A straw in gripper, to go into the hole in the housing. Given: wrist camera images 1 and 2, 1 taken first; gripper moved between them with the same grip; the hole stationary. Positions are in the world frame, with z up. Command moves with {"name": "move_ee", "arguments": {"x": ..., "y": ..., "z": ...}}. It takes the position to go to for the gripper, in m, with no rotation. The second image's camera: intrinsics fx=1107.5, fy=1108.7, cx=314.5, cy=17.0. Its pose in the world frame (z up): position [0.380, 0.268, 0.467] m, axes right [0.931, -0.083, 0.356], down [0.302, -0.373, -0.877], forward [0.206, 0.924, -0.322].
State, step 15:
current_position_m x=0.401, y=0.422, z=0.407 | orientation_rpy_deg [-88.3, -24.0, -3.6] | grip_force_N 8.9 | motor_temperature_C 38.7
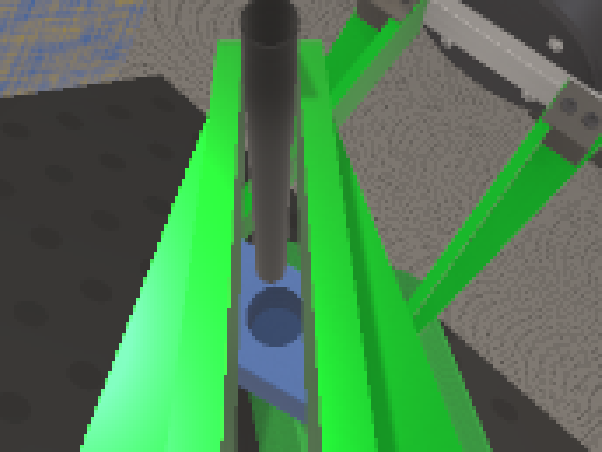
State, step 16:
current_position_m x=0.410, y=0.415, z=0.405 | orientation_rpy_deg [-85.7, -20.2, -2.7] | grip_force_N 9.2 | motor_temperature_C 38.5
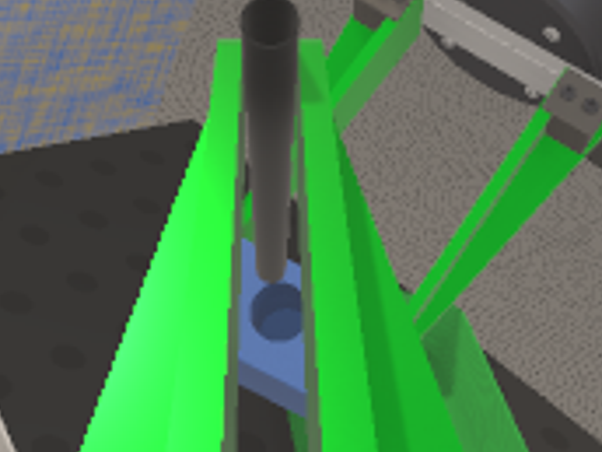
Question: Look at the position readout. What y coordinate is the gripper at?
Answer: 0.415
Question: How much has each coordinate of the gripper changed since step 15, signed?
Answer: x=0.009, y=-0.007, z=-0.002
